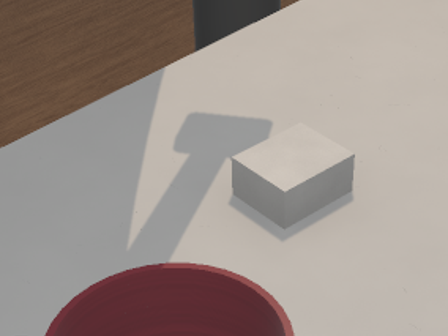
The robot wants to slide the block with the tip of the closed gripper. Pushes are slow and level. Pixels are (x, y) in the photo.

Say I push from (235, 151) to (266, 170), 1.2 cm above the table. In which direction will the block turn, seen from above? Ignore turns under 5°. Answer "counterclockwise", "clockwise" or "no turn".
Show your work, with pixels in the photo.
In the photo, it goes mostly right.
The center of mass is at (292, 174).
The push's line passes below the center of mass.
Pushing right, below the center of mass, turns it counterclockwise.
Answer: counterclockwise
